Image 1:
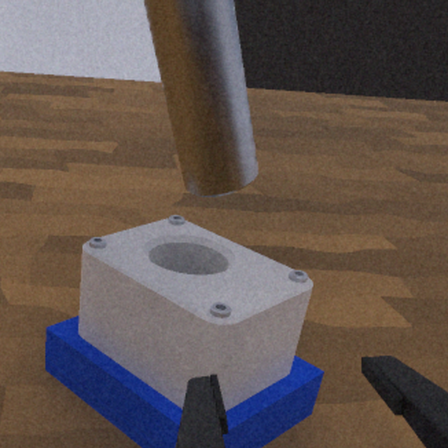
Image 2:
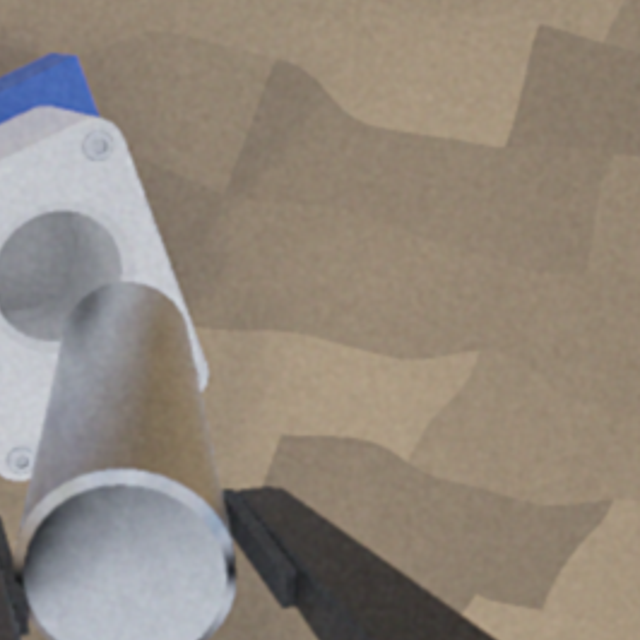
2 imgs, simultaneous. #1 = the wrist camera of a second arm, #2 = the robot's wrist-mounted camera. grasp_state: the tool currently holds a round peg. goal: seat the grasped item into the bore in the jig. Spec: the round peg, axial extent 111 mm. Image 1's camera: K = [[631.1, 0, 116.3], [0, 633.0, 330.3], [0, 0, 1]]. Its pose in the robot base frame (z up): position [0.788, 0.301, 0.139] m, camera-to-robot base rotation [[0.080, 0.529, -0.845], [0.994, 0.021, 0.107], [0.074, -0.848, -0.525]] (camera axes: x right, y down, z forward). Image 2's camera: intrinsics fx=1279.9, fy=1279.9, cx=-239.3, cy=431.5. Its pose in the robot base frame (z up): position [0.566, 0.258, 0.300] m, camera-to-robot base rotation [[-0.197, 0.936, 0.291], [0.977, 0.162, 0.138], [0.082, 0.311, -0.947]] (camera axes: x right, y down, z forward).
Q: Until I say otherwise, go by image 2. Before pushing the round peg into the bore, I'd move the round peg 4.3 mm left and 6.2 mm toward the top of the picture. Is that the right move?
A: No. Swing the round peg's back end 20° right, pivoting on its tip. Then make that move, and push it straight in.
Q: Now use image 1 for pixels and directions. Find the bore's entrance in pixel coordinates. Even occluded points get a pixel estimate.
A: (189, 253)
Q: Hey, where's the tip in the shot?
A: (221, 181)
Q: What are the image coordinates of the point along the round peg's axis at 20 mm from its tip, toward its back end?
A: (209, 116)
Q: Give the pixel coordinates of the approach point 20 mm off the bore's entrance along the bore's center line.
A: (197, 195)
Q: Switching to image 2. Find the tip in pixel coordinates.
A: (125, 340)
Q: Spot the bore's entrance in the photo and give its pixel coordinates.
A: (60, 278)
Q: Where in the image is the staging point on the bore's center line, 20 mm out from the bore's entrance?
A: (92, 300)
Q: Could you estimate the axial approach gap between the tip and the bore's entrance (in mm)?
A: 26.6 mm
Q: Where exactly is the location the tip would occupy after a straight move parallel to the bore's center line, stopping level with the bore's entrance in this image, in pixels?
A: (78, 308)
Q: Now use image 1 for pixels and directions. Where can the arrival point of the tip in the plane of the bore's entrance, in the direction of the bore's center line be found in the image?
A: (208, 261)
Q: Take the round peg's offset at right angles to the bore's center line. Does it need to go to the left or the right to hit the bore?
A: left
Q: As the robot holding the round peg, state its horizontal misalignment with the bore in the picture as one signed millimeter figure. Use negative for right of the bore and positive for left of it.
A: -6.6 mm
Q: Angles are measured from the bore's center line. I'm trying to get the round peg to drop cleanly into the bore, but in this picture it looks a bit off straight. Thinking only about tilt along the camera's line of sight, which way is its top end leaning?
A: Toward the camera
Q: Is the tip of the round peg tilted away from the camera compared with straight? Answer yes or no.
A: yes
